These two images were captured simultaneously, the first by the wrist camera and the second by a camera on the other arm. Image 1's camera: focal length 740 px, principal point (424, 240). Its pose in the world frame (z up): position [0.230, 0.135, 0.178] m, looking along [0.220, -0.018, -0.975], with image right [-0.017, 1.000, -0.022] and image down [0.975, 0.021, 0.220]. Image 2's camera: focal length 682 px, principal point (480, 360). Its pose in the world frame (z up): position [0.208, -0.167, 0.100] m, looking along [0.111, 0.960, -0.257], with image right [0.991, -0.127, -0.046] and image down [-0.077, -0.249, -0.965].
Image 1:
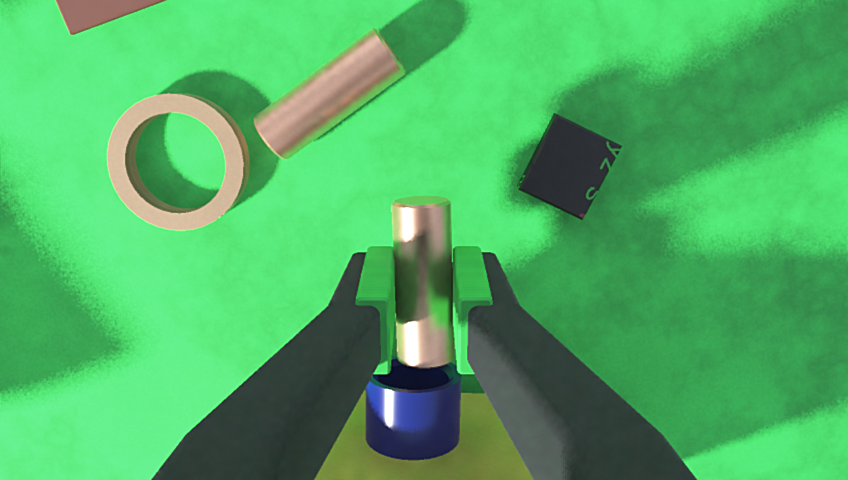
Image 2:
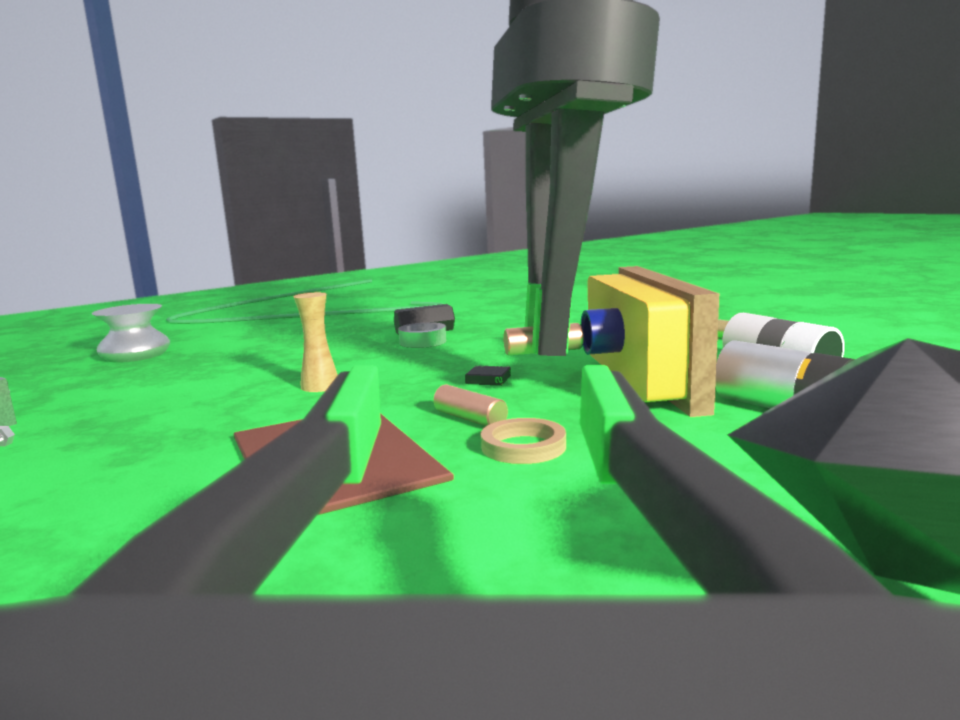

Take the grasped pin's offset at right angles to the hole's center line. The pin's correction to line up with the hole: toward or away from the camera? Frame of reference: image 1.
Toward

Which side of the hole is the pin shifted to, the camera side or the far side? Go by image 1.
The far side, 2.0 mm.

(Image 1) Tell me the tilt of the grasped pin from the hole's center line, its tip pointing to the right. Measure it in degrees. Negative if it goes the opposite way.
3

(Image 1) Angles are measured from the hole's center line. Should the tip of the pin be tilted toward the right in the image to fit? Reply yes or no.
no
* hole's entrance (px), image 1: (413, 372)
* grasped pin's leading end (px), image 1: (426, 358)
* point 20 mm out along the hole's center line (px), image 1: (414, 282)
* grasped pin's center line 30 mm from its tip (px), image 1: (421, 222)
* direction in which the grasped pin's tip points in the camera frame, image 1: [0.03, 0.97, 0.22]
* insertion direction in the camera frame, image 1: [-0.02, 0.98, 0.22]
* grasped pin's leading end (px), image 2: (579, 336)
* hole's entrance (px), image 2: (586, 332)
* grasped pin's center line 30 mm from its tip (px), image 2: (516, 341)
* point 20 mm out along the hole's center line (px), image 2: (543, 335)
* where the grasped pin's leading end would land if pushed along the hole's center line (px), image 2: (584, 335)
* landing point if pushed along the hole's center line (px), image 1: (425, 369)
